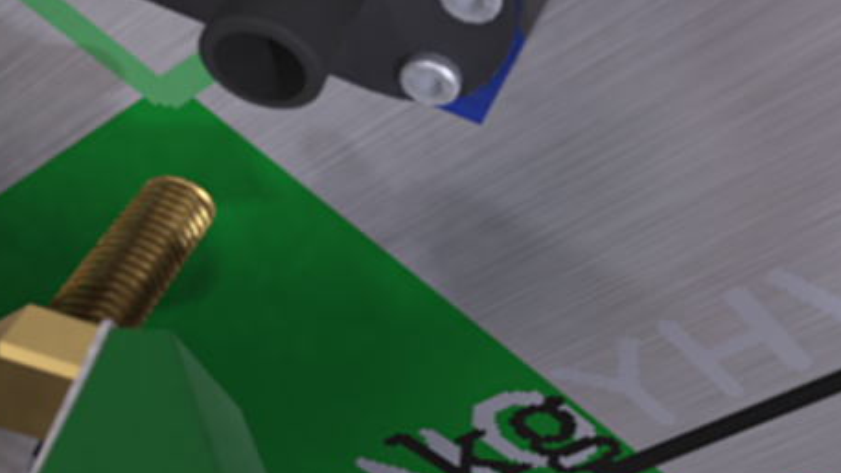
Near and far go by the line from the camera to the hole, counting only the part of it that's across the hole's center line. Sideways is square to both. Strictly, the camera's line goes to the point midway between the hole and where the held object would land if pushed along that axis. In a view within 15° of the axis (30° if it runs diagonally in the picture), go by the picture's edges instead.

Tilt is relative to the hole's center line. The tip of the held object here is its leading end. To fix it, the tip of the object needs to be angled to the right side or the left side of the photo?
It needs to be angled to the left side.
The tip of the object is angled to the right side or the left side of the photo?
It is angled to the right side.
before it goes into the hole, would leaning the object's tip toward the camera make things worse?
no
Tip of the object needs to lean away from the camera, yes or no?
No
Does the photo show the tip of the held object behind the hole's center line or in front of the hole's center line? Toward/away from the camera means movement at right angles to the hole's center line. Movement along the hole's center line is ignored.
behind
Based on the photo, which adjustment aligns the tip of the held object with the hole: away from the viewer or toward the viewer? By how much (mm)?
14.3 mm toward
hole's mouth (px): [260, 67]
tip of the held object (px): [179, 201]
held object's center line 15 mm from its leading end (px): [88, 325]
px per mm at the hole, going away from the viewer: 8.6
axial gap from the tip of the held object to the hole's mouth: 4.8 mm
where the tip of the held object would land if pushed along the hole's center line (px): [201, 163]
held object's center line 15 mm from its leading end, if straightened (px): [100, 344]
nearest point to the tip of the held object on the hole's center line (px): [239, 106]
